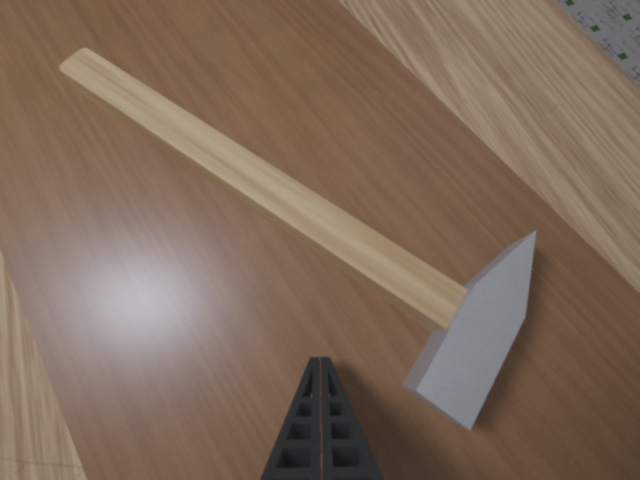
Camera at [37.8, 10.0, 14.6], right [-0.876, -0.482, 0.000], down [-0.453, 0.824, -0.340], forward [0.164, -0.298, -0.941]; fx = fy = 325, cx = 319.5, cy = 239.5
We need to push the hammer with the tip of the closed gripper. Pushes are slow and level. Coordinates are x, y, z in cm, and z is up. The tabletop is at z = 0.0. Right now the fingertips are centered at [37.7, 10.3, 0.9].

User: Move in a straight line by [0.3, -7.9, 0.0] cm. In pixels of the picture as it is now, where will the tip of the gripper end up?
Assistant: [395, 203]

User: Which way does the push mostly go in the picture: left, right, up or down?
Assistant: up

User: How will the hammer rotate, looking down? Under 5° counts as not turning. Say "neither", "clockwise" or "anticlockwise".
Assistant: clockwise
